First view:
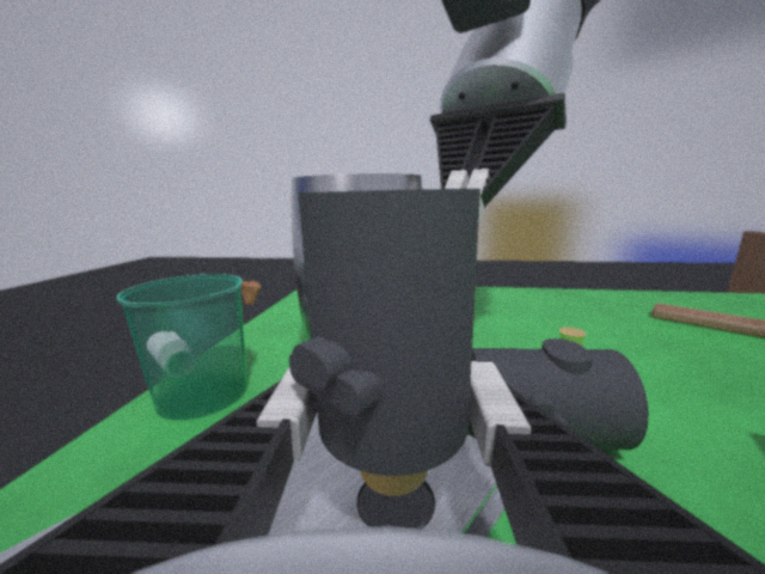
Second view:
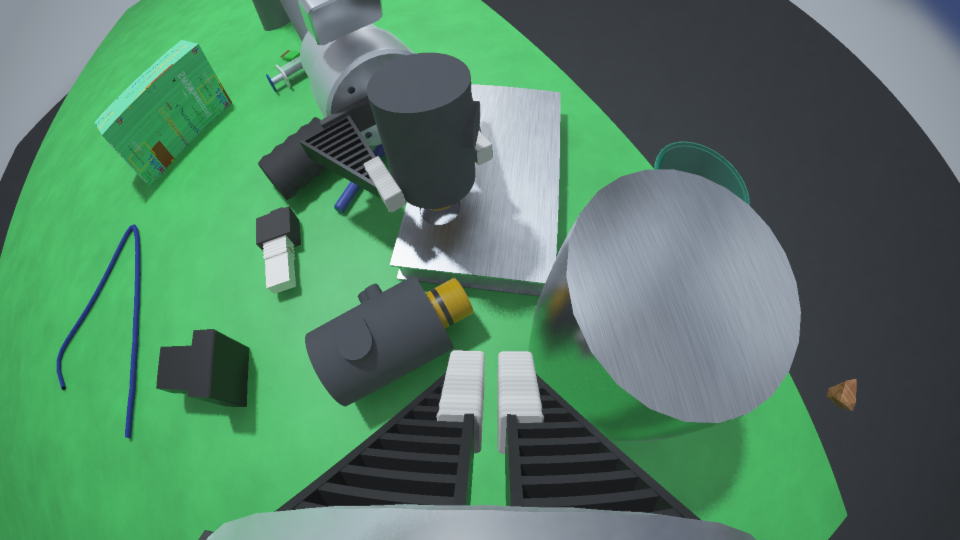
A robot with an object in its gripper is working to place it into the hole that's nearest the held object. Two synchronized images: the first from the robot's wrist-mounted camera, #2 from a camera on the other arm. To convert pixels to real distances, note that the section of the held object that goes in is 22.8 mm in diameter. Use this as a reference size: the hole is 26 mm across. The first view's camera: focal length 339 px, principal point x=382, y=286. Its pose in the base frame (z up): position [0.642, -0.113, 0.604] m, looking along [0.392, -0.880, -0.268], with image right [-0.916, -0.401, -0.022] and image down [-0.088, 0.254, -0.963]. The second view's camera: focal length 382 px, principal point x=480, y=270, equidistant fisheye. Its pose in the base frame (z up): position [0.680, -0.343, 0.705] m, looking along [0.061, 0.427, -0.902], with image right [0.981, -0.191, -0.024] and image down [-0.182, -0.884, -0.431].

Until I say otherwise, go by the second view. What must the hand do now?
It's lined up and straight, so guide it straight in.
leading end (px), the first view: x=393, y=467
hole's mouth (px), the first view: x=395, y=499
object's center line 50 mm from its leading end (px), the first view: x=391, y=327
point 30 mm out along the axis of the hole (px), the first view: x=394, y=423
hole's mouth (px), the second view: x=439, y=207
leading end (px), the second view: x=438, y=196
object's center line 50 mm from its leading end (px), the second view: x=428, y=139
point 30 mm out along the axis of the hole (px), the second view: x=434, y=178
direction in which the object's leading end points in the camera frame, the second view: [0.02, 0.43, 0.90]
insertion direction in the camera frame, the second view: [0.02, 0.43, 0.90]
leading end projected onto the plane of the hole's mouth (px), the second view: x=441, y=207
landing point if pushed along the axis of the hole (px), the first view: x=394, y=497
